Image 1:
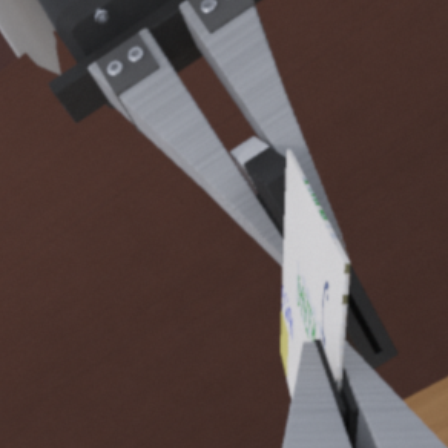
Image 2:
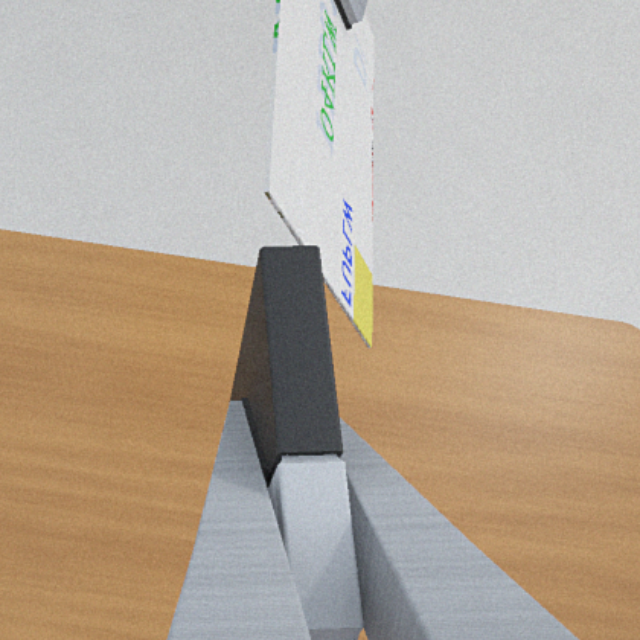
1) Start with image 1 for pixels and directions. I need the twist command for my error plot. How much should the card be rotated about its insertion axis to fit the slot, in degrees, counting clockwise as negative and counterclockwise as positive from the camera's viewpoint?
31°
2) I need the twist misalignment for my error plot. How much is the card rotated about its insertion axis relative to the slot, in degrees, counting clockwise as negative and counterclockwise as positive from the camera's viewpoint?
-31°
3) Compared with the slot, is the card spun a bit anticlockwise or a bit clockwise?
clockwise
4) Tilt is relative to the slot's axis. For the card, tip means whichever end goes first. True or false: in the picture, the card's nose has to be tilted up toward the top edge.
False
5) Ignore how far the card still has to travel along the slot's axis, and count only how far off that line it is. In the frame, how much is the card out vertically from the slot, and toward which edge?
6.8 mm, toward the top edge
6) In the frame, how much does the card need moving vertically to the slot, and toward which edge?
6.8 mm, toward the bottom edge
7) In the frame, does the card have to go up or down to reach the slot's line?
It has to go down in the frame.
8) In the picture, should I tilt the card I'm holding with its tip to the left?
Yes
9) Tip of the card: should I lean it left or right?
Left.
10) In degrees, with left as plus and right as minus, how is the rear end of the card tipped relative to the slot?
+6°
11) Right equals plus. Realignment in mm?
15.2 mm
